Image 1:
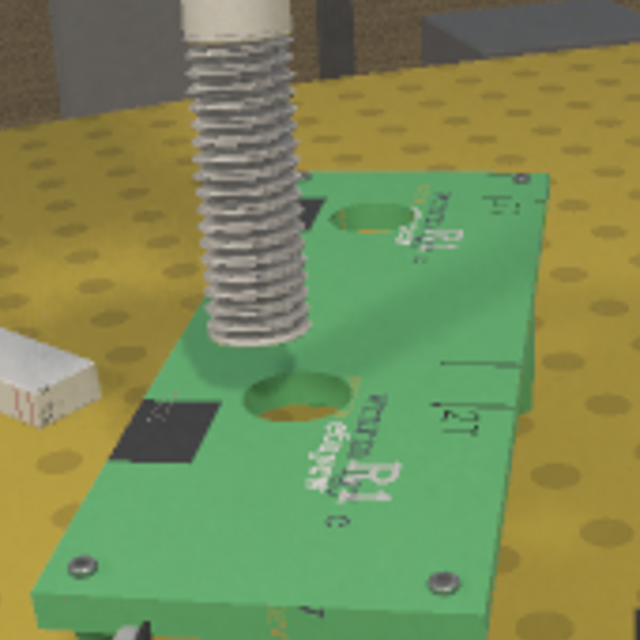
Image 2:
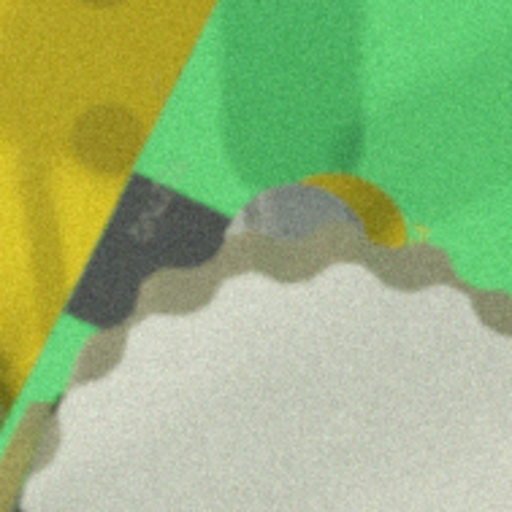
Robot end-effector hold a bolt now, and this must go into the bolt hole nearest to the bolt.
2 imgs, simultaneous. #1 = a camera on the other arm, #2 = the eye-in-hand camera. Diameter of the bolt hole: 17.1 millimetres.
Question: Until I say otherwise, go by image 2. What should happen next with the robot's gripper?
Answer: Swing the bolt's tail end 6° further from the camera, pivoting on its tip. Shift the bolt 4.4 mm to the right and 2.6 mm further from the camera. Then guide it straight in.
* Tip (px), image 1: [259, 332]
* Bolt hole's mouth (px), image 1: [297, 396]
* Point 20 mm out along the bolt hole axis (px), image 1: [287, 276]
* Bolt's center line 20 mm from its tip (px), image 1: [250, 205]
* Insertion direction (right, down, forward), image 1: [0.03, 0.86, 0.50]
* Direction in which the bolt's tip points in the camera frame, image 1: [0.04, 0.91, 0.41]
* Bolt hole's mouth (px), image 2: [334, 244]
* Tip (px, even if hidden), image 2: [295, 251]
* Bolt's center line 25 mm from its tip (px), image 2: [300, 307]
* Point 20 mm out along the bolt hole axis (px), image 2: [336, 303]
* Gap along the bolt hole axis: 10.5 mm
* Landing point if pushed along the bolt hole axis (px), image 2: [296, 222]
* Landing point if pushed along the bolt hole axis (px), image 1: [265, 394]

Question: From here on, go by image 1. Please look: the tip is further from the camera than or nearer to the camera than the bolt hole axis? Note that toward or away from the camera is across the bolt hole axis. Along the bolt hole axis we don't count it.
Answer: Further

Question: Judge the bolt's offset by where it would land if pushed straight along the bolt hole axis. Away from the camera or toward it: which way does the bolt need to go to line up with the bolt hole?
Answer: toward
